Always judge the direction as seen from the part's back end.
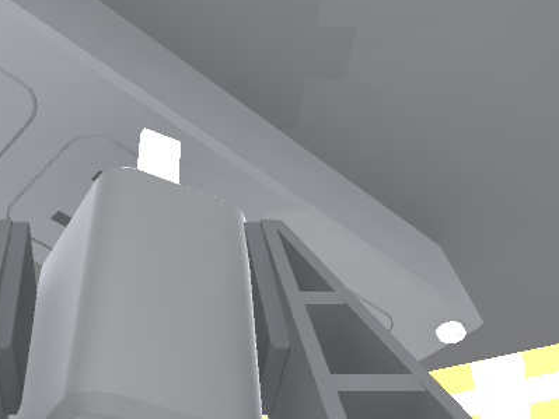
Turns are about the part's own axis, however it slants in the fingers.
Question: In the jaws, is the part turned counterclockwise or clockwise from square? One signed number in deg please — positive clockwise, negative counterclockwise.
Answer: 23
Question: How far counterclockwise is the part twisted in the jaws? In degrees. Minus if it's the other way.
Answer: -23
